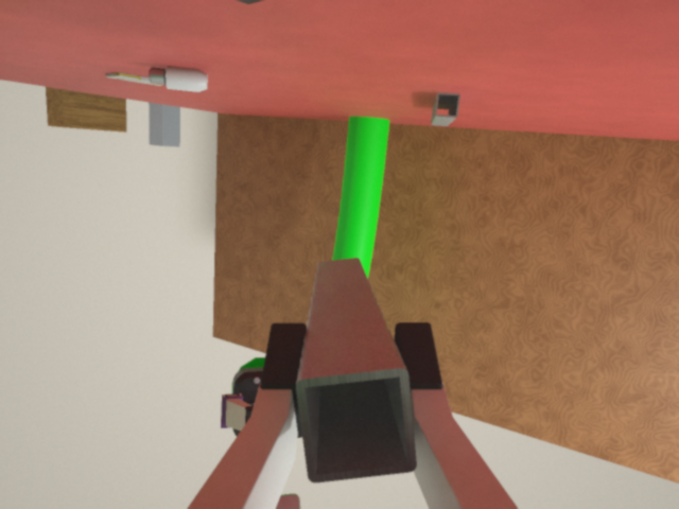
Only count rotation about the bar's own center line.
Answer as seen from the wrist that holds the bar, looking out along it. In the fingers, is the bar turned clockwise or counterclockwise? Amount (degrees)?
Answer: Counterclockwise, 5.7 degrees
